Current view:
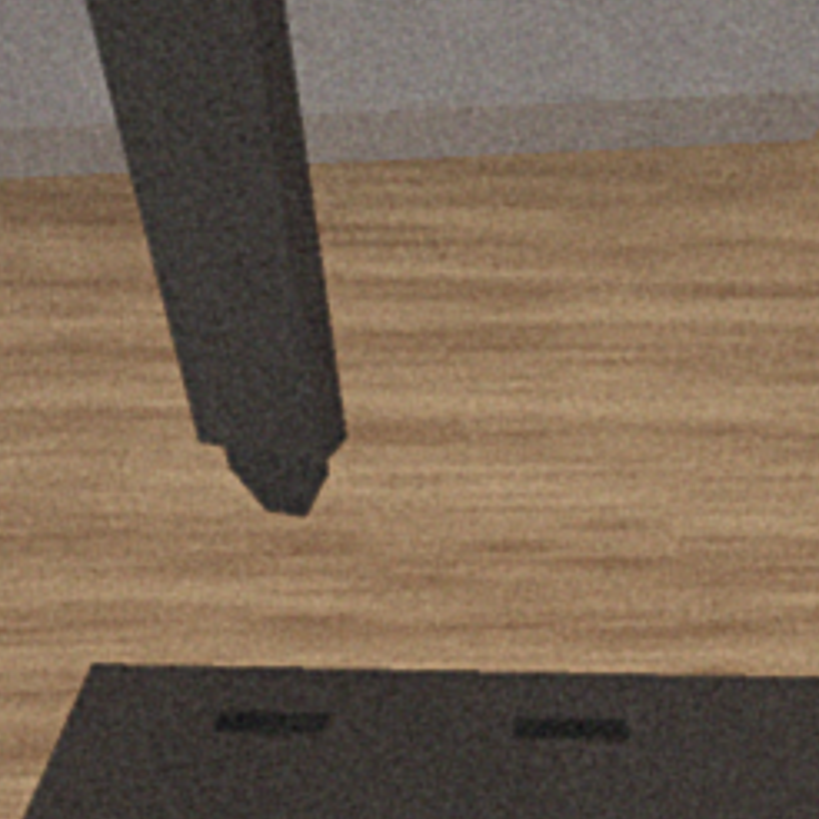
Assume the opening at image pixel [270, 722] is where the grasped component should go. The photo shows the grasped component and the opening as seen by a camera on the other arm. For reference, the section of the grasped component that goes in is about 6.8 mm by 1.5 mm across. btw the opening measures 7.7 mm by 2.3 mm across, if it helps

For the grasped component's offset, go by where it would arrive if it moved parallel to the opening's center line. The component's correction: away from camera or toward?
Toward the camera.

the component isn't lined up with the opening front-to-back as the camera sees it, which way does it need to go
forward, toward the camera

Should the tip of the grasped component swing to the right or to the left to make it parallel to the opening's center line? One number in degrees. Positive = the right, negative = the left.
-1

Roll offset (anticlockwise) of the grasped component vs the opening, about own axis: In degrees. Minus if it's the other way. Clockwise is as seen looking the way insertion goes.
-17
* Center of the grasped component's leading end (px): (287, 512)
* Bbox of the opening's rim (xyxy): [211, 710, 329, 734]
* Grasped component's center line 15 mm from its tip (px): (239, 269)
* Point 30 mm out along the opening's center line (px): (152, 204)
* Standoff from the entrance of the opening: 8.2 mm
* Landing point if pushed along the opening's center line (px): (305, 615)
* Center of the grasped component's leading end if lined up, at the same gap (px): (247, 618)
